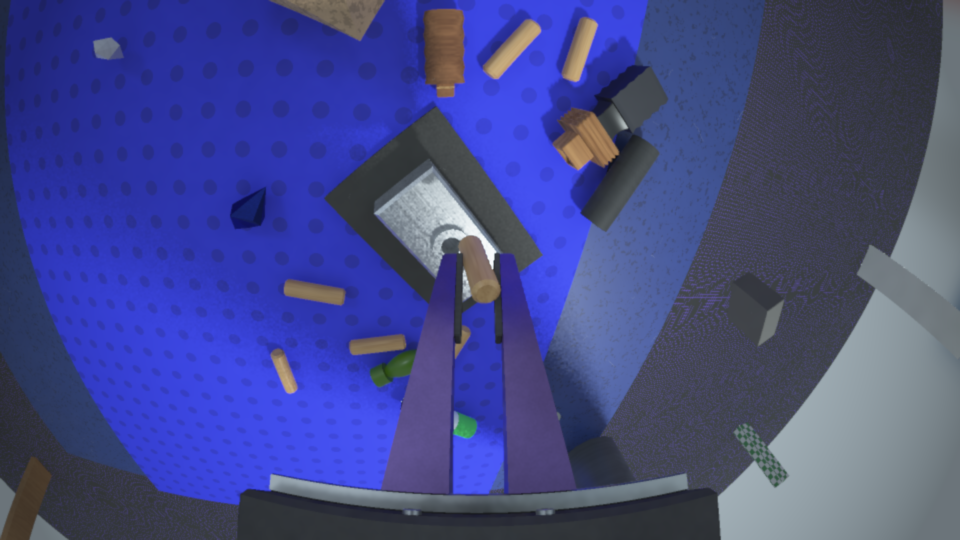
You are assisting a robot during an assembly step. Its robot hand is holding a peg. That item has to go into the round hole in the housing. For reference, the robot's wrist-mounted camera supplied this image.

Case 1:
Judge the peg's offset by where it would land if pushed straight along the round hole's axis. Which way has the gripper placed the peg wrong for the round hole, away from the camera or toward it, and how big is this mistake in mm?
Toward the camera, 12.2 mm.
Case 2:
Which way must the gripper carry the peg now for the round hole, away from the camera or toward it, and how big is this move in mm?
Away from the camera, 12.2 mm.
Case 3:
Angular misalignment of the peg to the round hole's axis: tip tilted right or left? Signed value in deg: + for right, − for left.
+3
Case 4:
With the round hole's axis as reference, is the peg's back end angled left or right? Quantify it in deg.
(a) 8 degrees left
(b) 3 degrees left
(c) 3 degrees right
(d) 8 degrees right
b
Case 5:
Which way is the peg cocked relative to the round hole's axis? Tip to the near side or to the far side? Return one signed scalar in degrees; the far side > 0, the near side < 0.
0
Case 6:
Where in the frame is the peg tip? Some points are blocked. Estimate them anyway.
[470, 244]
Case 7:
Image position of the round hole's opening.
[451, 246]
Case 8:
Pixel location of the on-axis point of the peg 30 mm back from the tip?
[483, 283]
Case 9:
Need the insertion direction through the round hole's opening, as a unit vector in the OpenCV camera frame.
[-0.23, -0.50, 0.83]
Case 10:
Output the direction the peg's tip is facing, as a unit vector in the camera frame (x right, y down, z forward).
[-0.18, -0.53, 0.83]
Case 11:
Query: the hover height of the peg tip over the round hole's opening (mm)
27.7 mm
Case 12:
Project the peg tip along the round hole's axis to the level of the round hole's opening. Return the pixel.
[458, 219]
